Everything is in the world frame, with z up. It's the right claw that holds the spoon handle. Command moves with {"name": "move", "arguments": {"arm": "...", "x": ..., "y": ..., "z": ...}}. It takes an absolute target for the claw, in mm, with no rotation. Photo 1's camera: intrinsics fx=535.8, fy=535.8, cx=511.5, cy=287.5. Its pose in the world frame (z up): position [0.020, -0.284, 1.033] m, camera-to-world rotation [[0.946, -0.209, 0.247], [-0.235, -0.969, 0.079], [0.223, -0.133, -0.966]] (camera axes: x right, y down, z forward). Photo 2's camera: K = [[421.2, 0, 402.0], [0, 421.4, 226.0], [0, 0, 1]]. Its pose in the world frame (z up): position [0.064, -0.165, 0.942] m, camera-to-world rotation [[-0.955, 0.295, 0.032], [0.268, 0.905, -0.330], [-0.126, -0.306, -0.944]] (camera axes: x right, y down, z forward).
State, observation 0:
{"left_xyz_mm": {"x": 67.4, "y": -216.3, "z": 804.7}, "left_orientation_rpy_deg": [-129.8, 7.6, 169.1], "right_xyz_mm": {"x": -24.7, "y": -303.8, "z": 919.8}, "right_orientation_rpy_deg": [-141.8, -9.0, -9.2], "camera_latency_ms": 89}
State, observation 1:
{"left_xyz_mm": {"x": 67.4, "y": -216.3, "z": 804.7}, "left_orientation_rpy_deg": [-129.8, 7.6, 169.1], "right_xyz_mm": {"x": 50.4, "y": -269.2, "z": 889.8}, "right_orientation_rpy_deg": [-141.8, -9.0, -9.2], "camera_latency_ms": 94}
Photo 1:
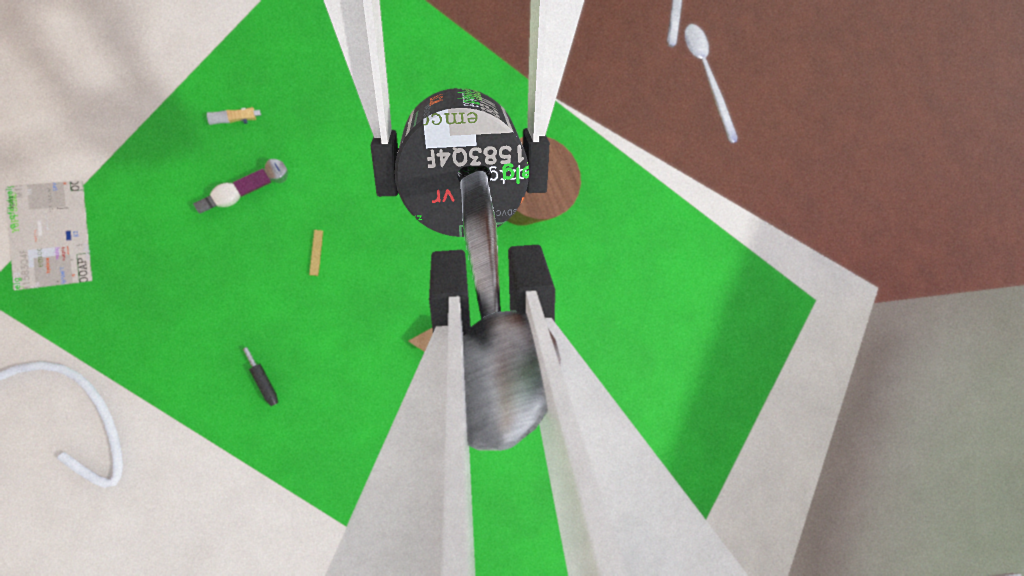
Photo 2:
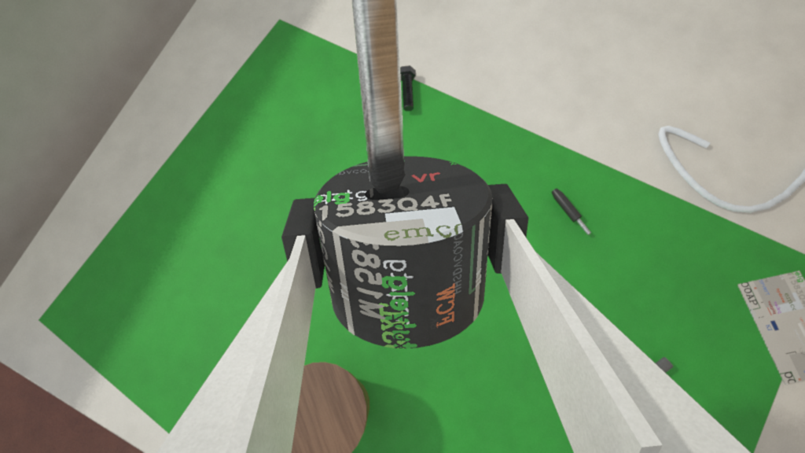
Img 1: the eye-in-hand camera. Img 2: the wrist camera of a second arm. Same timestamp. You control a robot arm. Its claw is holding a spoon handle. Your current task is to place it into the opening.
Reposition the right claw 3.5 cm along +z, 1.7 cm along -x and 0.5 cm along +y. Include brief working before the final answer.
Now at {"x": 50.4, "y": -269.2, "z": 889.8}
Move by {"x": -17.0, "y": 5.0, "z": 35.0}
x: 50.4 - 17.0 = 33.4
y: -269.2 + 5.0 = -264.2
z: 889.8 + 35.0 = 924.8
Answer: {"name": "move", "arguments": {"arm": "right", "x": 33.4, "y": -264.2, "z": 924.8}}

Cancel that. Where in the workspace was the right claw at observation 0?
{"x": -24.7, "y": -303.8, "z": 919.8}
